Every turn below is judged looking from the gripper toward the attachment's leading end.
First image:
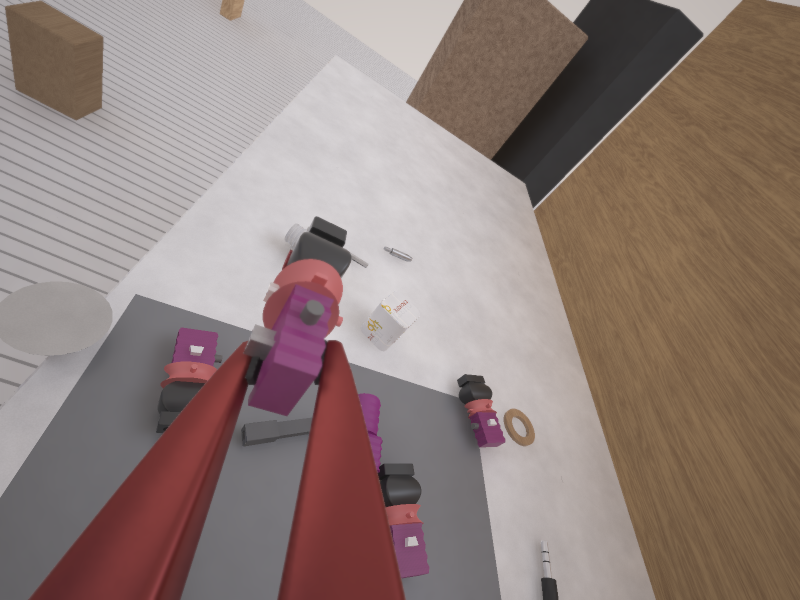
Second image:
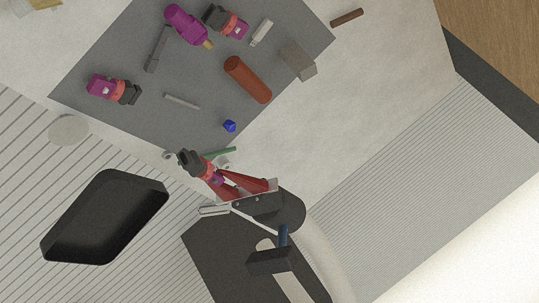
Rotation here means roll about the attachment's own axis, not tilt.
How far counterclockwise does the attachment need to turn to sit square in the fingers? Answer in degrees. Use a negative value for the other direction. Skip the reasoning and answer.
31
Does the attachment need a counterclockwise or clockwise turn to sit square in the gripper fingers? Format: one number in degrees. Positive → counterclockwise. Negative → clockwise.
31
